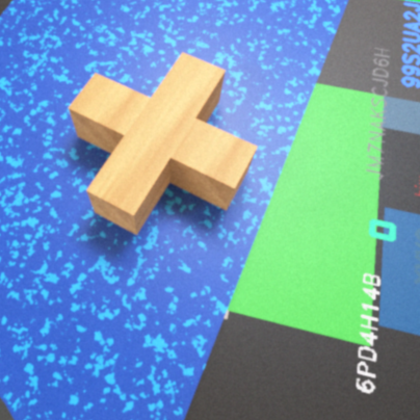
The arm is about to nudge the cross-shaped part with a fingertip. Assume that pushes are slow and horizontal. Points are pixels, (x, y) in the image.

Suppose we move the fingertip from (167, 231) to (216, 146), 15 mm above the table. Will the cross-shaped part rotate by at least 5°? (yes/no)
yes
